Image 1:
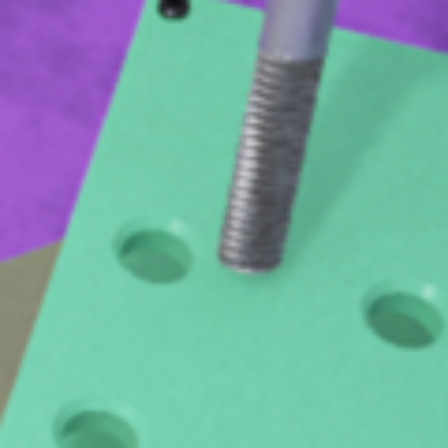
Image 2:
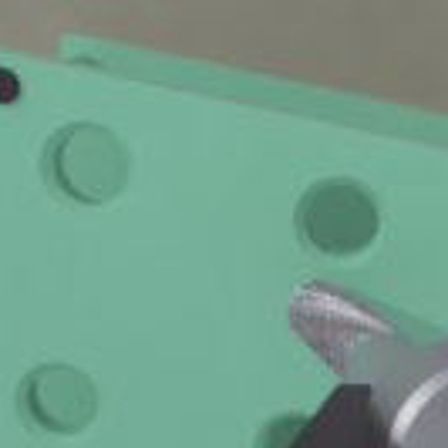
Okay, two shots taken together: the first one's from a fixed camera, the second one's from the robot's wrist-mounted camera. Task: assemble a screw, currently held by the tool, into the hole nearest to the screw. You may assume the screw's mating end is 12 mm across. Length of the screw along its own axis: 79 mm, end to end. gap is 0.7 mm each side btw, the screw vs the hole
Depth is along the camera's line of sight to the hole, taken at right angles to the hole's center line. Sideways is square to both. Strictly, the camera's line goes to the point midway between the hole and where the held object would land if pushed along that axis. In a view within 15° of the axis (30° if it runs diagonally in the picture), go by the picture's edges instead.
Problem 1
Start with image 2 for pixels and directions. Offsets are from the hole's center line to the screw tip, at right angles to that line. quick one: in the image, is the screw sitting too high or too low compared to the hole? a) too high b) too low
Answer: b

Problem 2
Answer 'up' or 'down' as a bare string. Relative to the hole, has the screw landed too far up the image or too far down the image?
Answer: down

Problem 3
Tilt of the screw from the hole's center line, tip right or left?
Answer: Left

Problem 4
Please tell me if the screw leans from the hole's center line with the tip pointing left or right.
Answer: Left

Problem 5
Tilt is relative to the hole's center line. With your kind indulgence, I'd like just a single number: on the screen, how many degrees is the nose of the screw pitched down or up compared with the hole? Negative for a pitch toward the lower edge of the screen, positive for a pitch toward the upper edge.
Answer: -2°
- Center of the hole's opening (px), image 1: (159, 249)
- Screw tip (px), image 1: (248, 260)
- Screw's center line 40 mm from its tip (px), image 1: (292, 47)
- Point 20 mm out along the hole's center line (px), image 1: (183, 171)
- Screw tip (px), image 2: (318, 310)
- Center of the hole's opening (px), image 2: (340, 223)
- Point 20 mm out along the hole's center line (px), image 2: (328, 248)
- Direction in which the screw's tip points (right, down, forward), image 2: [-0.35, -0.25, 0.90]
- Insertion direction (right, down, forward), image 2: [0.00, -0.31, 0.95]
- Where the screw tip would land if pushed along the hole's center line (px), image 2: (320, 305)
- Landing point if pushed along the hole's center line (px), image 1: (243, 274)

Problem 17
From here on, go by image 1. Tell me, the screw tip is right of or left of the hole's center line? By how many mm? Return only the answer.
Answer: Right, 15.7 mm

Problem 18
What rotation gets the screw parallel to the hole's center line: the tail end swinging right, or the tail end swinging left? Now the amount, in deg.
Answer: Right, 7°

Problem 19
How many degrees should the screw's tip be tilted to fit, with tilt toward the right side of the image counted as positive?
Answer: -7°
